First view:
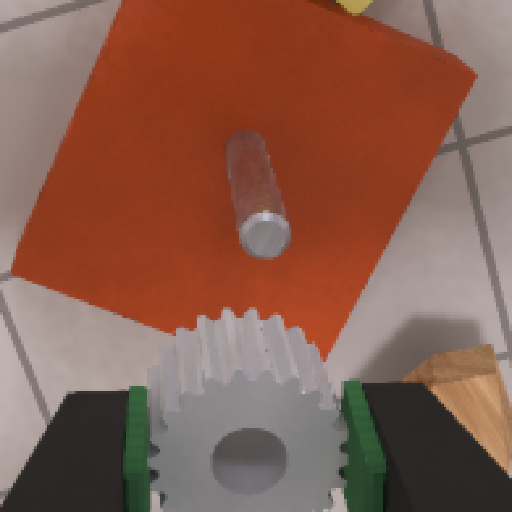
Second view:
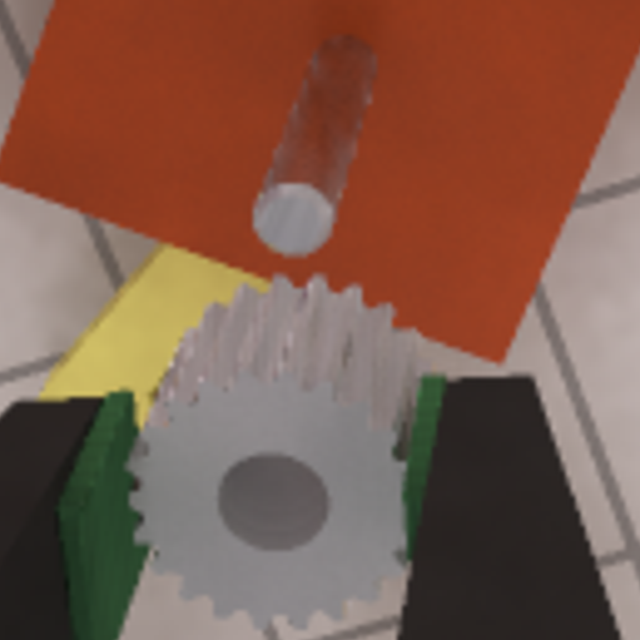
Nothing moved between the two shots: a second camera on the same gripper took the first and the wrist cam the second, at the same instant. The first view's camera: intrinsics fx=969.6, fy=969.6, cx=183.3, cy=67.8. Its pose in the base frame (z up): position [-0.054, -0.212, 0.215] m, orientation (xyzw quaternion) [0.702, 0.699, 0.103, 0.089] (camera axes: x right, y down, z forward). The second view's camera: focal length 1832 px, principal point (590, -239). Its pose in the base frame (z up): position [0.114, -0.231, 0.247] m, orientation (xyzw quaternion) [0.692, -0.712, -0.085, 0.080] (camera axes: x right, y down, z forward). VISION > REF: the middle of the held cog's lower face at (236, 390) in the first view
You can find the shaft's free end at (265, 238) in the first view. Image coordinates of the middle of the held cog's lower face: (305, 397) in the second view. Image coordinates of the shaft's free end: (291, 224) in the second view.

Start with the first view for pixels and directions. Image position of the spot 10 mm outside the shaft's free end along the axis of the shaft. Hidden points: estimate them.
(272, 265)
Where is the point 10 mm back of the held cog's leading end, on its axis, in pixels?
(245, 437)
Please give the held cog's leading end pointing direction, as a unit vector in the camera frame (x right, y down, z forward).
[-0.05, -0.25, 0.97]
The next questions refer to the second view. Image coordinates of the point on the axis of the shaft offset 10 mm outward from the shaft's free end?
(275, 269)
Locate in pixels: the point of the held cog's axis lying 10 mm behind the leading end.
(284, 467)
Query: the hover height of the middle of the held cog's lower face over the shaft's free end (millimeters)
39 mm
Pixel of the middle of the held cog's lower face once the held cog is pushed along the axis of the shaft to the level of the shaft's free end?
(360, 194)
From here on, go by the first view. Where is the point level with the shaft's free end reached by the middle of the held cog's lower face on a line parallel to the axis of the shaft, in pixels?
(219, 256)
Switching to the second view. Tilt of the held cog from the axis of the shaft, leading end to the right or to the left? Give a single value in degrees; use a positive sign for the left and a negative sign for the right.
-1.2
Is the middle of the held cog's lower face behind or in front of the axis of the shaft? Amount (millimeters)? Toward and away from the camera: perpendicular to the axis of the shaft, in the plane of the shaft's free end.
in front, 6 mm
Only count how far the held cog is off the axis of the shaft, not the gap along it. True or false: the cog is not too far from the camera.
True
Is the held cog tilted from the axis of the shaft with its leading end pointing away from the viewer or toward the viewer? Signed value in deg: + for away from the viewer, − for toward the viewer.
-1.5
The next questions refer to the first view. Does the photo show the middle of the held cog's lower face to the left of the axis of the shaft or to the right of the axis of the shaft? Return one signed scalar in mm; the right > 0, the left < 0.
-8
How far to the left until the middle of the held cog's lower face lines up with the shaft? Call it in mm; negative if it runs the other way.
-8
